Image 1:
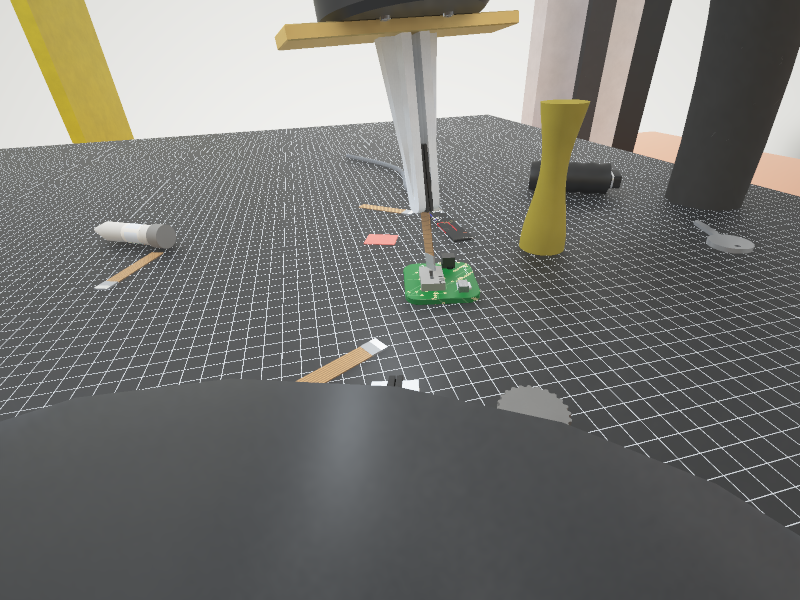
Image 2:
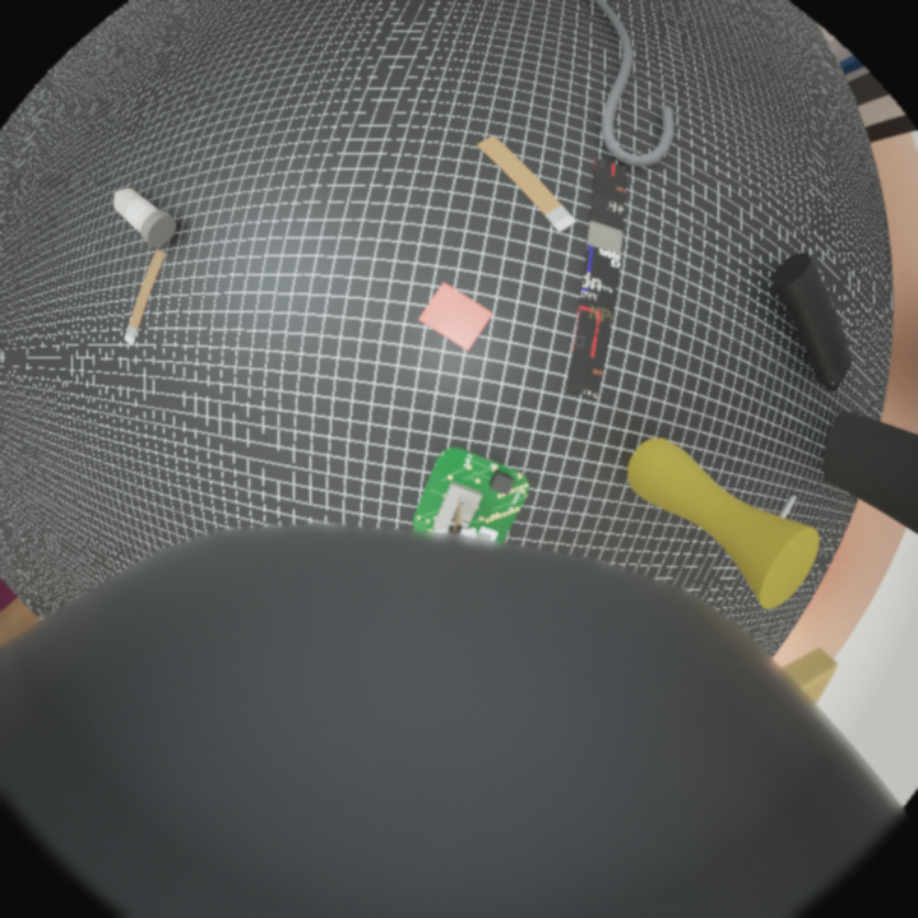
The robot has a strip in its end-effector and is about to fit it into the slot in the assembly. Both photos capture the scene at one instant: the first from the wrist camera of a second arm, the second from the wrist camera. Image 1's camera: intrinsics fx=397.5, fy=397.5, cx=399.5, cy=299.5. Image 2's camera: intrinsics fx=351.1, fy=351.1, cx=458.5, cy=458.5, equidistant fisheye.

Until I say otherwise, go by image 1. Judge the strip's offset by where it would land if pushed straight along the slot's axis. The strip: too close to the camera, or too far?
Too far
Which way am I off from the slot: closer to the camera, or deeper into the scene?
Deeper into the scene.
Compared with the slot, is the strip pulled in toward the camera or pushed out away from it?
Pushed out
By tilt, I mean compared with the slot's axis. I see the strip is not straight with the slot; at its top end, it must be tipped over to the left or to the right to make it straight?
It must be tipped to the right.
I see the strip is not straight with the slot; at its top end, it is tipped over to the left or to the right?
It is tipped to the left.
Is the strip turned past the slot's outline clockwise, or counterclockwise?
counterclockwise
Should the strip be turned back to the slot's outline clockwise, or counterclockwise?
clockwise
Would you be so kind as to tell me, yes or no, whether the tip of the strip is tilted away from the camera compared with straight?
No
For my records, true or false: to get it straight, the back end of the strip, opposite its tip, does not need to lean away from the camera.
True
